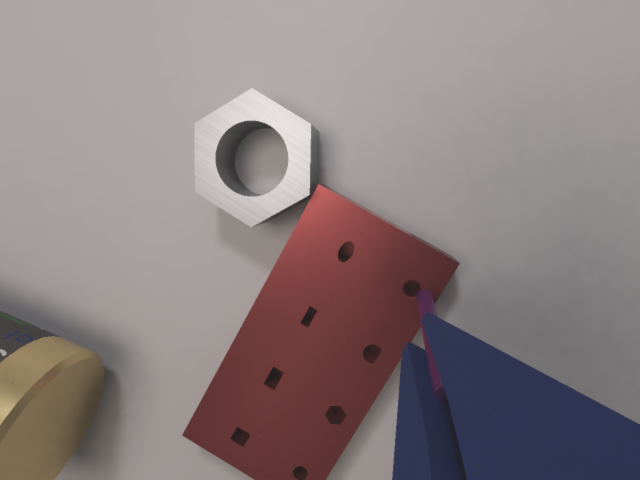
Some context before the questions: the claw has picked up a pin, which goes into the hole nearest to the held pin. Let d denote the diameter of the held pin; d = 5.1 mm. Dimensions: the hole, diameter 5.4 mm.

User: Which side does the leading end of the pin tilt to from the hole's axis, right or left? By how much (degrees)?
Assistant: 0°

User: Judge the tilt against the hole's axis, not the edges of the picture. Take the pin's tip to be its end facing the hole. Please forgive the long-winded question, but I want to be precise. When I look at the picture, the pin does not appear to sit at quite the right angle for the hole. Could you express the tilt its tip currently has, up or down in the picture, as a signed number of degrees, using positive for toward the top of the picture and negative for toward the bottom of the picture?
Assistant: +8°

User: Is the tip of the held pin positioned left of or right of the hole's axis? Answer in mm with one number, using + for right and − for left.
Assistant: 3.8

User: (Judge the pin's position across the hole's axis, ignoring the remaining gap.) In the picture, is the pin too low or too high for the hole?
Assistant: It's too low in the picture.

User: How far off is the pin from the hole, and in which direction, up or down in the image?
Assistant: 1.9 mm down

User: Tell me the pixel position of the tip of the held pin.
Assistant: (424, 296)

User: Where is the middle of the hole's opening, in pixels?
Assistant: (412, 289)

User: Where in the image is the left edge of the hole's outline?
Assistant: (403, 289)

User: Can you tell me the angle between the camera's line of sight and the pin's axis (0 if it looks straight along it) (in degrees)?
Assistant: 22°

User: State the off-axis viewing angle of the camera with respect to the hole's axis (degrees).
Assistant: 13°

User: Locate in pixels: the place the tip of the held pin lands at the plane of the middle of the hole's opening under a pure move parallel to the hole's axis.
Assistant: (423, 295)

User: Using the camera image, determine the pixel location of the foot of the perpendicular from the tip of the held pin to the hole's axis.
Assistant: (412, 290)

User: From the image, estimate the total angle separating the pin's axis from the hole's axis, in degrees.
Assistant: 8°
